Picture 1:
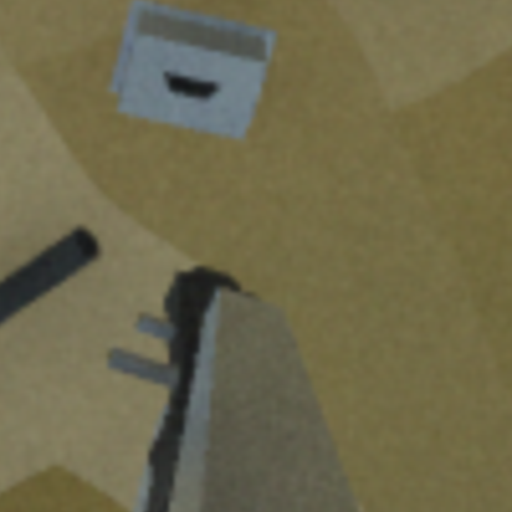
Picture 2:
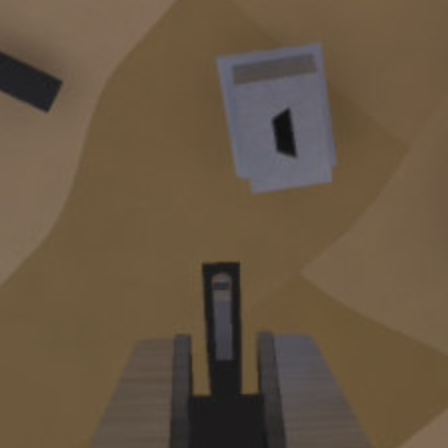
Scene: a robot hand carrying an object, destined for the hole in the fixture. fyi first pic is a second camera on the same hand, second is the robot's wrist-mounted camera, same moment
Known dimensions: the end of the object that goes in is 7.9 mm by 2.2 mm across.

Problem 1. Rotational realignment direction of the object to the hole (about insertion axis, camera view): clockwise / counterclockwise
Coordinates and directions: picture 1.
counterclockwise
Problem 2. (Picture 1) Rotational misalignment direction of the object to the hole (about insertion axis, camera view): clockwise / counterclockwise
clockwise
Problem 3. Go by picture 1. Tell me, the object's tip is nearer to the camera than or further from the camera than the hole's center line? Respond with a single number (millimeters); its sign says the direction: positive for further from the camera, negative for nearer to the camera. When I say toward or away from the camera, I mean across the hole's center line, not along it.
13.3
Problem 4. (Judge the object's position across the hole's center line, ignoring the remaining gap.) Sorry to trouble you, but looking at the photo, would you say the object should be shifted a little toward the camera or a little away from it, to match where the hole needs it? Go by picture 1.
toward
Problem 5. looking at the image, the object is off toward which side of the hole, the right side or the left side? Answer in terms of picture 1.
the right side
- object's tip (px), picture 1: (212, 274)
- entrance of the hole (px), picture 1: (191, 87)
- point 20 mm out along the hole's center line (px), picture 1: (186, 155)
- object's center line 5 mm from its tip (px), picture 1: (211, 296)
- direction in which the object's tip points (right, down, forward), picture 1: [0.00, -0.36, 0.93]
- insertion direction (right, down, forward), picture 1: [0.00, -0.36, 0.93]
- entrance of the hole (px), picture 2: (284, 134)
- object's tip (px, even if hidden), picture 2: (221, 276)
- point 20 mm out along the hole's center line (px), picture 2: (294, 193)
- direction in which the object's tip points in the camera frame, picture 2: [0.01, -0.39, 0.92]
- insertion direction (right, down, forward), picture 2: [0.01, -0.39, 0.92]
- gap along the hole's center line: 28.4 mm
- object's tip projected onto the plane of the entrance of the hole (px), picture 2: (217, 182)
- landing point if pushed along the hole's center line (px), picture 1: (216, 164)
